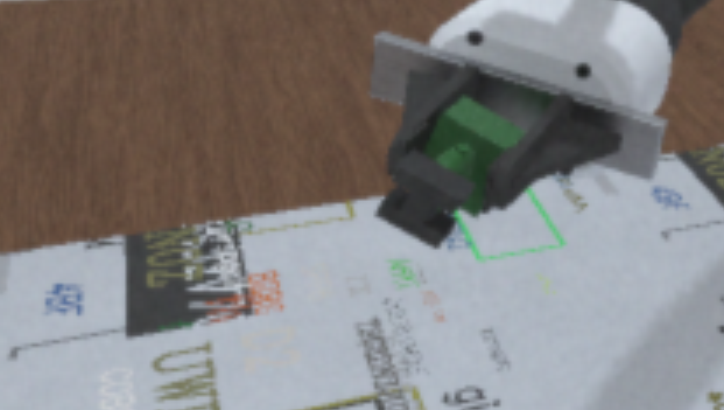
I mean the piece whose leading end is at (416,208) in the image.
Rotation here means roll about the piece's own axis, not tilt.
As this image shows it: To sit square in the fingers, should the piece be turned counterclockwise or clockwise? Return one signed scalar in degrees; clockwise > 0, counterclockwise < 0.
-15

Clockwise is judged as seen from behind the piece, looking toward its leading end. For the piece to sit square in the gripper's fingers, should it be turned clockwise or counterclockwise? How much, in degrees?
15° clockwise

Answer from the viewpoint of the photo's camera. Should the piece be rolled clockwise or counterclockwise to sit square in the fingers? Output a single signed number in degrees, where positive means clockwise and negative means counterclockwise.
-15

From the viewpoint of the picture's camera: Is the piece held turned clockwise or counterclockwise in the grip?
Clockwise
